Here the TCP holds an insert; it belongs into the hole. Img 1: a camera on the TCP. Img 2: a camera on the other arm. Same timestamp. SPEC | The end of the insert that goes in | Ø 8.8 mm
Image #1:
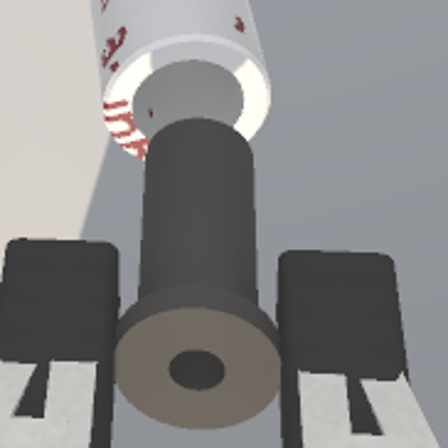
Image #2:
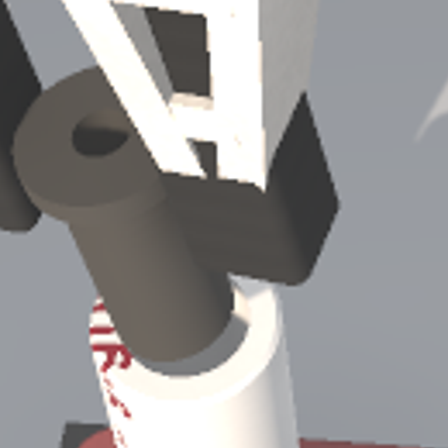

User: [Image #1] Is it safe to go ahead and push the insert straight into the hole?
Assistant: No. Tilt the insert's tail end 9 deg right and 2 deg away from the camera, pivoting on its tip. Shift the insert 1.8 mm towards the camera. Then slide it straight in.
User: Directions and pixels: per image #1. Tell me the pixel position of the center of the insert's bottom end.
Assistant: [199, 160]
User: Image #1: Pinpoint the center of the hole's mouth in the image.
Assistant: [187, 104]
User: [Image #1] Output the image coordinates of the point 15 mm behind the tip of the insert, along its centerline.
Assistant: [197, 310]
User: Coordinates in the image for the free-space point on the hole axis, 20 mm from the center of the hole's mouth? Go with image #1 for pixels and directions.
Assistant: [226, 300]
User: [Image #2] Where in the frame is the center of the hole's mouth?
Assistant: [185, 319]
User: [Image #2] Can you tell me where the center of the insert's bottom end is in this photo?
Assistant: [174, 309]
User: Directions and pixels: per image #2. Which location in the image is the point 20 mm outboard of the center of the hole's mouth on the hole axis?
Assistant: [155, 163]
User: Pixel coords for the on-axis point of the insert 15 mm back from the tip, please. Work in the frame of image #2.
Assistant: [121, 181]
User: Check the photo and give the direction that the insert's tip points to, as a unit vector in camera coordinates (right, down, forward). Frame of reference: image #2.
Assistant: [0.17, 0.69, 0.70]
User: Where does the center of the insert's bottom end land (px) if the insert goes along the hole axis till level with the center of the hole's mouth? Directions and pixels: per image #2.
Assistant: [180, 341]
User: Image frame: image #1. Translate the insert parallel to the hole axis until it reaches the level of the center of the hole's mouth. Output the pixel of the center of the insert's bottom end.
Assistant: [191, 120]
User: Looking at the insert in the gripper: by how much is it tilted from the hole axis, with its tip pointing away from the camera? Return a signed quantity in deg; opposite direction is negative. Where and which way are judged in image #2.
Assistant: -5
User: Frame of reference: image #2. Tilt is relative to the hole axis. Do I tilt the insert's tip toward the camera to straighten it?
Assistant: No.
